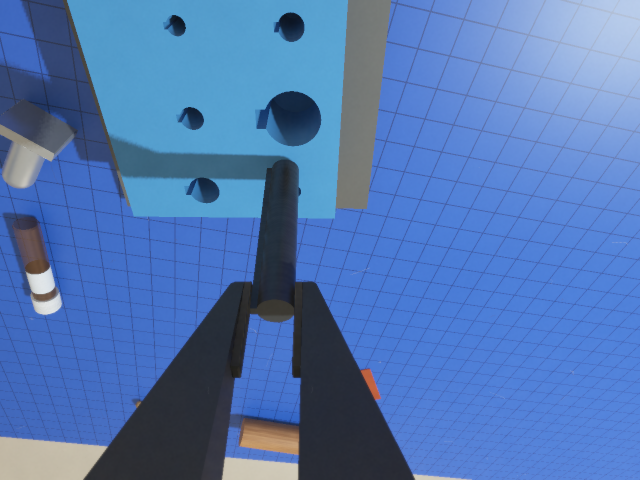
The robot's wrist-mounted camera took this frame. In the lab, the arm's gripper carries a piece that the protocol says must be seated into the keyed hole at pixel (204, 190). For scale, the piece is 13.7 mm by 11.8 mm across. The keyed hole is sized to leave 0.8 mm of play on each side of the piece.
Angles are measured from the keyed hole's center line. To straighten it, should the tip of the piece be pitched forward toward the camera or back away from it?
The tip should be pitched back away from the camera.

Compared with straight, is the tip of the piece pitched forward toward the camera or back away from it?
The tip is pitched forward toward the camera.

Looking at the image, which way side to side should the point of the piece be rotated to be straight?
Right

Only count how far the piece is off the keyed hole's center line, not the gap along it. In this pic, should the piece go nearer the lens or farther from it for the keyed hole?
Farther

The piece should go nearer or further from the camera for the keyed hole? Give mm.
Further, 21.1 mm.

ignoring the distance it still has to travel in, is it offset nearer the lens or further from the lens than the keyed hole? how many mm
nearer the lens, 21.1 mm

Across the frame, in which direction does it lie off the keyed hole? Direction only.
right

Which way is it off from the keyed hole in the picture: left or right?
Right
